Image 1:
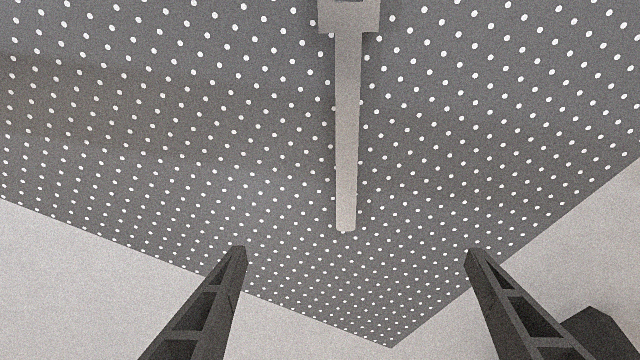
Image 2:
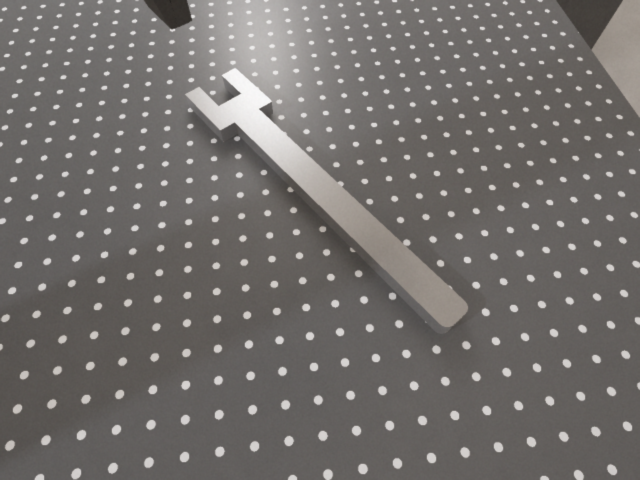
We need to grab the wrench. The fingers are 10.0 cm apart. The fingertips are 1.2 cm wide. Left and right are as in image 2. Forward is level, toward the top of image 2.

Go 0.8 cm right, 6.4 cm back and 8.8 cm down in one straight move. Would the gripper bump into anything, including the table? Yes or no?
No
